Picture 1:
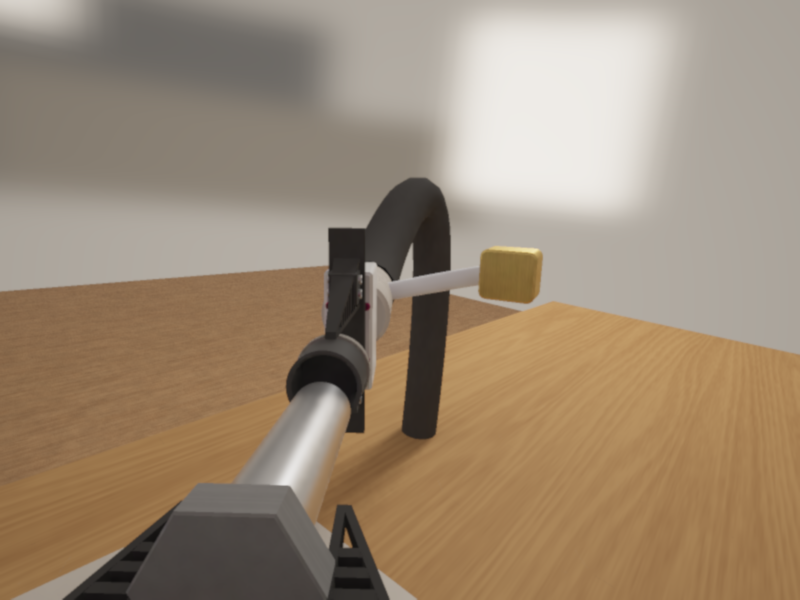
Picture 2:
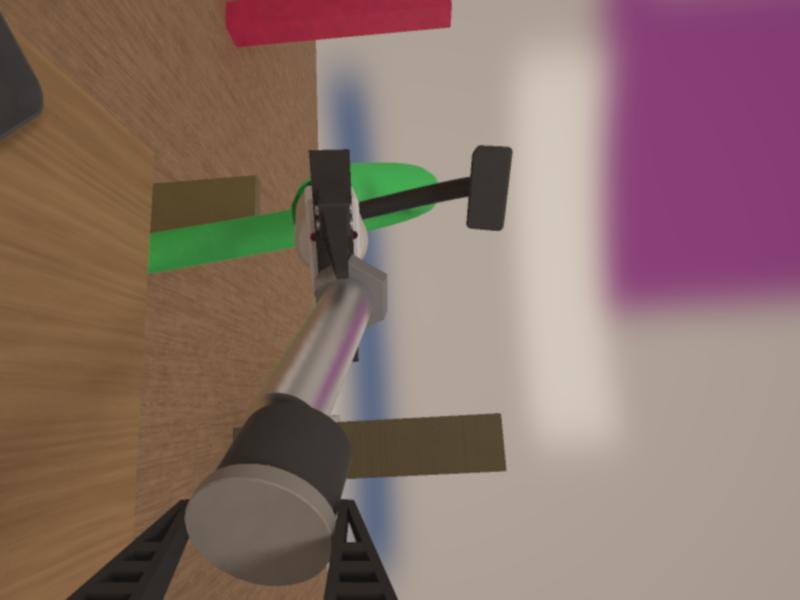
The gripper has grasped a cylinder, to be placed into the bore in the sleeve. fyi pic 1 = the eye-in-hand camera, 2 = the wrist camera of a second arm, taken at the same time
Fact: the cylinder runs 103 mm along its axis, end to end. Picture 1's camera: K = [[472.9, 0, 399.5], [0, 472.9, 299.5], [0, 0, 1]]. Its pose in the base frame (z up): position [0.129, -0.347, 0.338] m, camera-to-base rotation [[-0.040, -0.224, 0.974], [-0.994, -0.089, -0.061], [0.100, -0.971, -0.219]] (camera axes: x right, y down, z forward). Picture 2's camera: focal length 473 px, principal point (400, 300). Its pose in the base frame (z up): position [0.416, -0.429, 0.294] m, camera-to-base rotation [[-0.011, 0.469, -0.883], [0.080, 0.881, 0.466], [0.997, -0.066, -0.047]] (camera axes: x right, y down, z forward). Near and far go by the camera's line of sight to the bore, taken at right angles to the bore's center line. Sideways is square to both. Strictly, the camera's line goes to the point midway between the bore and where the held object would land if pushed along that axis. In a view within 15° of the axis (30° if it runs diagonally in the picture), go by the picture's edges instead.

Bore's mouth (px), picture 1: (323, 387)
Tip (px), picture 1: (320, 410)
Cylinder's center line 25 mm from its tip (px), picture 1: (308, 435)
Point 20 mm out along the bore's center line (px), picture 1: (314, 404)
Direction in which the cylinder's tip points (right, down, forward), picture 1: [0.01, -0.11, 0.99]
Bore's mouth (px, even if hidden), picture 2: (296, 448)
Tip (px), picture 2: (283, 425)
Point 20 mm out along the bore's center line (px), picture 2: (314, 405)
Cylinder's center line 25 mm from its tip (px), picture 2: (308, 378)
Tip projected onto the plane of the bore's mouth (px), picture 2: (273, 445)
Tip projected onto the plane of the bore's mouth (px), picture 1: (324, 402)
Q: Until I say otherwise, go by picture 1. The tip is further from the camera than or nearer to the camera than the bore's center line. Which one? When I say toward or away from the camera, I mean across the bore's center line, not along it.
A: Further
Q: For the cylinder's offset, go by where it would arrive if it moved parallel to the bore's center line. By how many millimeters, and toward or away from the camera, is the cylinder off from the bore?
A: 6 mm away from the camera.
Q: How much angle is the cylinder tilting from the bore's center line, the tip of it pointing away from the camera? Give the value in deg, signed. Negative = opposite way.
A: 1
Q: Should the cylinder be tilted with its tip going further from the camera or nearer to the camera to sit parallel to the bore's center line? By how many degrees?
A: 1 deg nearer
